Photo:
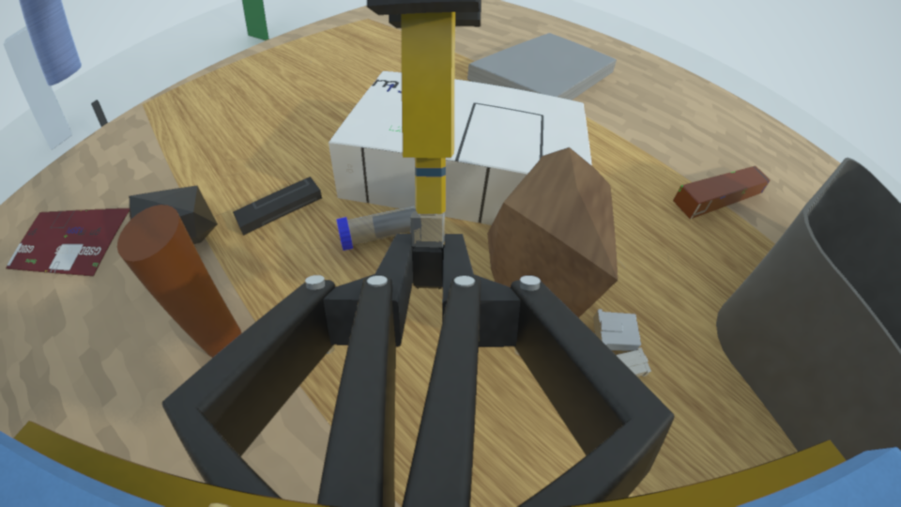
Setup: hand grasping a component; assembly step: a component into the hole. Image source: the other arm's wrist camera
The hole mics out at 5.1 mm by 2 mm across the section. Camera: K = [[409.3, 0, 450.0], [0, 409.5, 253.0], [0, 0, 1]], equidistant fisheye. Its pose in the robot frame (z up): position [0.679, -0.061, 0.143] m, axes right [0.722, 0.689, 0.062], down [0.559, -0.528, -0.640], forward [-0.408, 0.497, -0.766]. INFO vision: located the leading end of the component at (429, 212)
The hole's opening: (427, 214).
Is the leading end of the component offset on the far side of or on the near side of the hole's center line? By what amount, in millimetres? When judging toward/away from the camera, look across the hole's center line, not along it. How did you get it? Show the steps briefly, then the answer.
Leading end at (429, 212), hole at (427, 214)
Gap along the axis ≈ 20.2 mm
Pushed straight in, it lands at (432, 332)
Its miss has a component of 108.5 px to the near side
Scale that way ≈ 1.79 px/mm
Offset = 108.5 / 1.79 = 60.6 mm
Answer: 60.6 mm to the near side

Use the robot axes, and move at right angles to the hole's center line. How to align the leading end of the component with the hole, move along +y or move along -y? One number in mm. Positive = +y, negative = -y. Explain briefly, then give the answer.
Move right ≈ -0.5 mm, along [0.69, 0.73, 0.04]
Move to the far side ≈ 60.5 mm, along [-0.64, 0.63, -0.45]
y: -0.5 × 0.73 + 60.5 × 0.63 = 37.8 mm
Answer: 37.8

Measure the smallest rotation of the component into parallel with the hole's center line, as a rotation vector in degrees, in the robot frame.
[2, 1, 0]

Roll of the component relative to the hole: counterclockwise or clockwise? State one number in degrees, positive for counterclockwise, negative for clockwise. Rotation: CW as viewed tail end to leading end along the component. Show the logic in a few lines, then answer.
Across its leading end, its midline runs from (415, 212) to (444, 213)
Matched to the hole, that would run from (415, 212) to (444, 213)
So it's rolled about 0°
Answer: 0

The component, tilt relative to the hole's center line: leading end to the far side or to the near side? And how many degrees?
2 degrees to the near side

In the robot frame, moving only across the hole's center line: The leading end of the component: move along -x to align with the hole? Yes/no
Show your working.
Move right ≈ -0.5 mm, along [0.69, 0.73, 0.04]
Move to the far side ≈ 60.5 mm, along [-0.64, 0.63, -0.45]
x: -0.5 × 0.69 + 60.5 × -0.64 = -39.1 mm
Answer: yes
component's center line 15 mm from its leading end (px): (429, 105)
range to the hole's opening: 12.1 cm
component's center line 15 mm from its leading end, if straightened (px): (428, 105)
